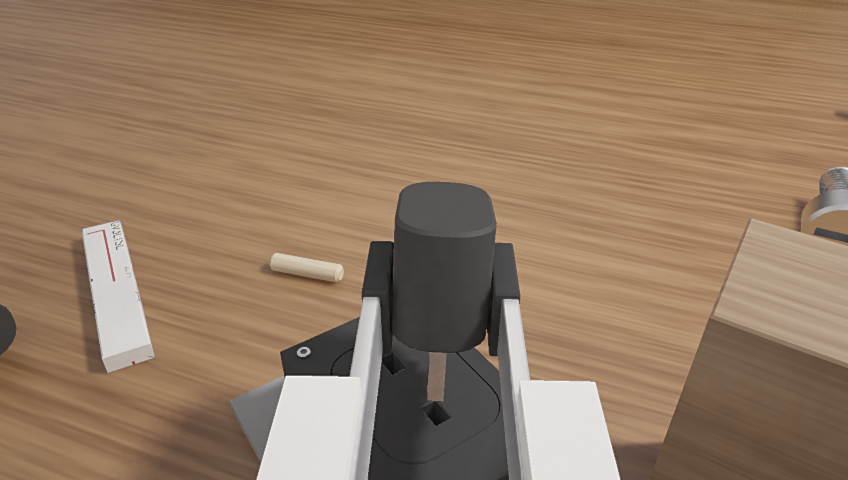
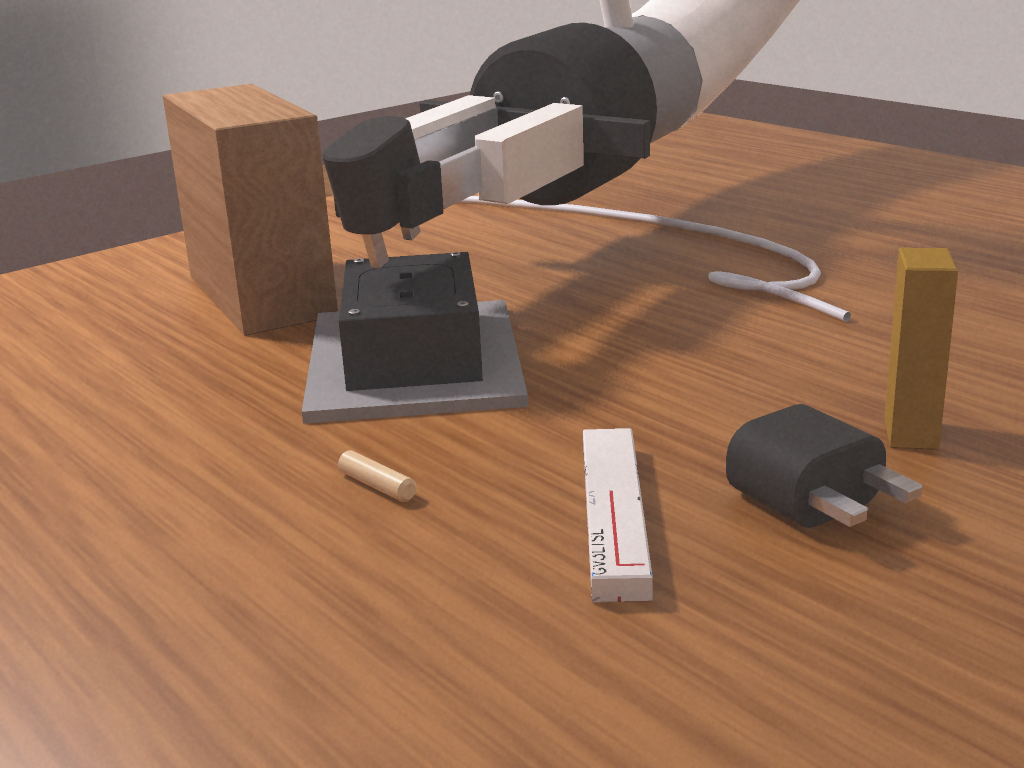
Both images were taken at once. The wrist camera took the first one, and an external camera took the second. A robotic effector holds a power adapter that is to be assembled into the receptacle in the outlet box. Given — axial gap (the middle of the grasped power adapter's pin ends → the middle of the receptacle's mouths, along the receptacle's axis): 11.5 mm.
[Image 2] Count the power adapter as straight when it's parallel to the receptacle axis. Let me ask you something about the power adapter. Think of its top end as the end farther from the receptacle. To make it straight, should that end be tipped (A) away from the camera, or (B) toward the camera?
A

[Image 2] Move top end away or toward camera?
away

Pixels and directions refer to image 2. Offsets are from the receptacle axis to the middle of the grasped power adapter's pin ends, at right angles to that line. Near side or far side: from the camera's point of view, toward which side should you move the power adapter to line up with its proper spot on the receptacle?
Near side

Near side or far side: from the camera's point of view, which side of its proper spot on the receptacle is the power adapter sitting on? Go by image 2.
Far side

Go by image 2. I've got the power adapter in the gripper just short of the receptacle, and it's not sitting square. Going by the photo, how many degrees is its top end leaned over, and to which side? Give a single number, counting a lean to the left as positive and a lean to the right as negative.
9°

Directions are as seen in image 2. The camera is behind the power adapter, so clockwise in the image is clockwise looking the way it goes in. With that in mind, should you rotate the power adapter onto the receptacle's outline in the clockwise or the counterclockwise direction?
Rotate it in the counterclockwise direction.
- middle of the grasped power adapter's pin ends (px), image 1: (435, 369)
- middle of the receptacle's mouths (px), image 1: (413, 386)
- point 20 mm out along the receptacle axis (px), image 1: (412, 335)
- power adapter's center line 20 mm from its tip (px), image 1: (439, 304)
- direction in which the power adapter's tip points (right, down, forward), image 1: [-0.04, 0.92, 0.38]
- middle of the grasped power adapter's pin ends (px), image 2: (396, 250)
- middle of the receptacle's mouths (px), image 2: (406, 284)
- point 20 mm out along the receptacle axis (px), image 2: (402, 233)
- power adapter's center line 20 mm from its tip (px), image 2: (384, 204)
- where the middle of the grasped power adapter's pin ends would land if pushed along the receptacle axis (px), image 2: (399, 279)
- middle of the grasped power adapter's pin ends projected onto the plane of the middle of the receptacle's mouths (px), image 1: (434, 398)
